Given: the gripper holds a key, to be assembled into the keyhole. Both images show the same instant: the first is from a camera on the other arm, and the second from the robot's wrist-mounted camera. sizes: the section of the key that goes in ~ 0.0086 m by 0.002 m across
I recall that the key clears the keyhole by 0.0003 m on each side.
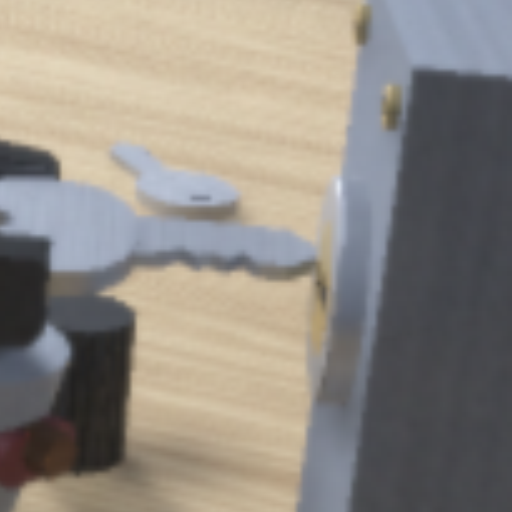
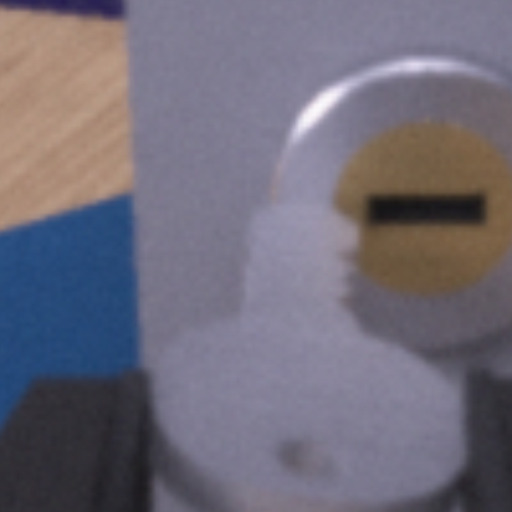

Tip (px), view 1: (314, 258)
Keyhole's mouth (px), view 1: (322, 289)
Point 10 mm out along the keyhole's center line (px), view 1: (228, 281)
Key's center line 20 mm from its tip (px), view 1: (132, 242)
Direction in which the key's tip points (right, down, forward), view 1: [0.99, 0.08, 0.11]
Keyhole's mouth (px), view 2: (426, 209)
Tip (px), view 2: (307, 213)
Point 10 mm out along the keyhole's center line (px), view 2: (435, 271)
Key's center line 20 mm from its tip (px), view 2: (307, 347)
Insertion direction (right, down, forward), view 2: [0.00, -0.22, 0.97]
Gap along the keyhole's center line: 0 mm
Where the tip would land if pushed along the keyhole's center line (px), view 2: (307, 212)
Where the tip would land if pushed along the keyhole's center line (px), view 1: (315, 259)

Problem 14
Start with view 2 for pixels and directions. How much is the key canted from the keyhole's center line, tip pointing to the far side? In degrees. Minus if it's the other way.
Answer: 0

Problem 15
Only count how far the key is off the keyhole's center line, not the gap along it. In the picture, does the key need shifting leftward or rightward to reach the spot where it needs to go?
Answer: It needs shifting rightward.

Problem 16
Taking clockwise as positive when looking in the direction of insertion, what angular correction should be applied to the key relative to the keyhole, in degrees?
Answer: -10°

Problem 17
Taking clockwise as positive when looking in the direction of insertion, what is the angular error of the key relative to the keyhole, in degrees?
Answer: 10°
